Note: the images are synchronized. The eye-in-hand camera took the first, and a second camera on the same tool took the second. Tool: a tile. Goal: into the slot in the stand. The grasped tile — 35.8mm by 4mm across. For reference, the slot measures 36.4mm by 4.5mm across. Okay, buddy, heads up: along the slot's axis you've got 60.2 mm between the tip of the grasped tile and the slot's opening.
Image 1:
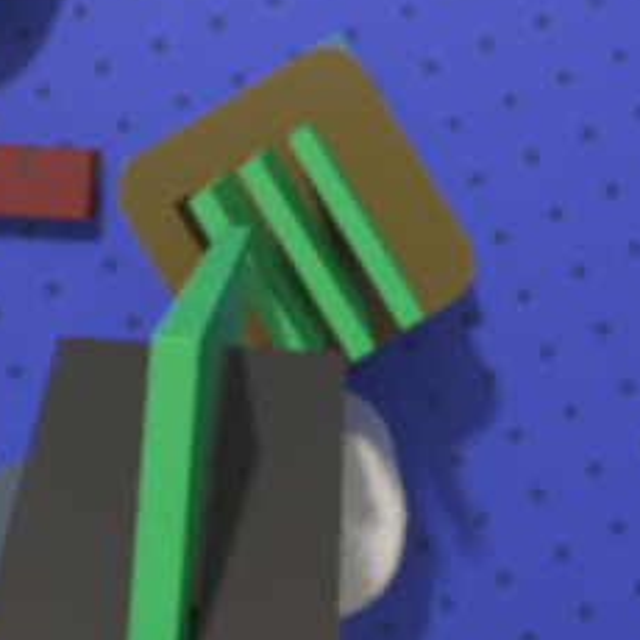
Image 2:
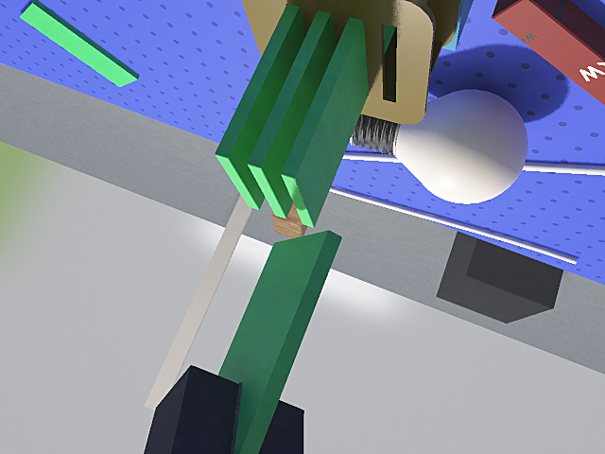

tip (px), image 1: (228, 345)
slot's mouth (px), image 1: (227, 275)
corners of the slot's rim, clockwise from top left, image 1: (171, 204), (190, 192), (283, 346), (264, 358)
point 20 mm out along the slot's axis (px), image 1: (219, 291)
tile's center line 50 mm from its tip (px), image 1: (197, 441)
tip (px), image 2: (304, 239)
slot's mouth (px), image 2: (389, 67)
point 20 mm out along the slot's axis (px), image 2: (366, 123)
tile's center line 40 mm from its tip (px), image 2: (245, 385)
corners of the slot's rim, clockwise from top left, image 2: (381, 23), (397, 27), (396, 102), (383, 99)
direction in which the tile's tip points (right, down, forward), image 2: [0.37, -0.89, 0.27]
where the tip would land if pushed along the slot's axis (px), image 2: (379, 57)
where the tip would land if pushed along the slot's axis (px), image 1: (249, 282)

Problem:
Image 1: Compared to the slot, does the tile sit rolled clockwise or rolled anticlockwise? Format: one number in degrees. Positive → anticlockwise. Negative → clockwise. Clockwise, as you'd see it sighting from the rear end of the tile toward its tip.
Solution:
-35

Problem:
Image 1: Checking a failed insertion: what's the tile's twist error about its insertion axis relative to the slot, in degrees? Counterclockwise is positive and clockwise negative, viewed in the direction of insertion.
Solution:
-35°

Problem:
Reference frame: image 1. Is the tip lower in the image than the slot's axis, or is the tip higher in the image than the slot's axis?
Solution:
lower

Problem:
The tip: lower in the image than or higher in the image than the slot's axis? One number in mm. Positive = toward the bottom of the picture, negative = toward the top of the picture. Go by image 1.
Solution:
1.4

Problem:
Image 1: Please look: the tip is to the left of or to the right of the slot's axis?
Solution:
right

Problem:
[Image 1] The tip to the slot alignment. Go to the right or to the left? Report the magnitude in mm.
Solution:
left, 4.4 mm
